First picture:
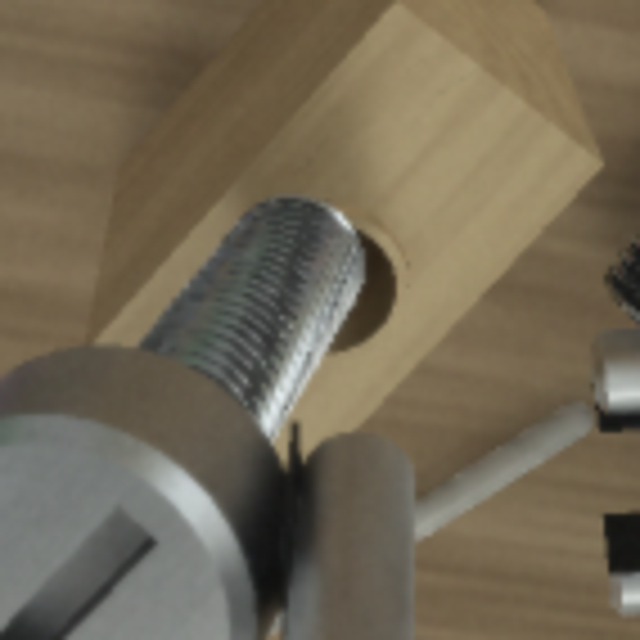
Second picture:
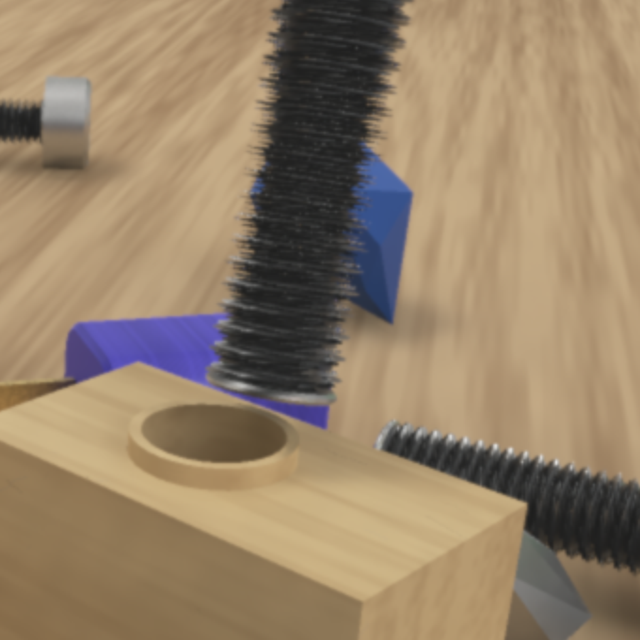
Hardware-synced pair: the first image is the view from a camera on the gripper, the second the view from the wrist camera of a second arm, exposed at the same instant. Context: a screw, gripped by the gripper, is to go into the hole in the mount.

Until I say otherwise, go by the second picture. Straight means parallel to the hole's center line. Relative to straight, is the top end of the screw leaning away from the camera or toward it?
It leans 14 degrees away from the camera.

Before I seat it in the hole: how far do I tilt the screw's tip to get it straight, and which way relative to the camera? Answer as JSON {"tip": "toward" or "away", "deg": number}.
{"tip": "away", "deg": 14}

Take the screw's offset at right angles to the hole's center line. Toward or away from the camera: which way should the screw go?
Toward the camera

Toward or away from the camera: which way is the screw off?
Away from the camera

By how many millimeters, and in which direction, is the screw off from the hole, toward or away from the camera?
3.4 mm away from the camera

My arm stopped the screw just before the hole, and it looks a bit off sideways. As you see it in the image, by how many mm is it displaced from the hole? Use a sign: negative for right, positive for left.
-6.1 mm

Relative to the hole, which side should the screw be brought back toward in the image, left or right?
Left

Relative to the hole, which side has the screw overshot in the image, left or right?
Right

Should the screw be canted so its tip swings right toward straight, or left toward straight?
Right

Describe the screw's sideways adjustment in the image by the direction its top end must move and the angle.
Left, 5°

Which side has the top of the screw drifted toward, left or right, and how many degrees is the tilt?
Right, 5°
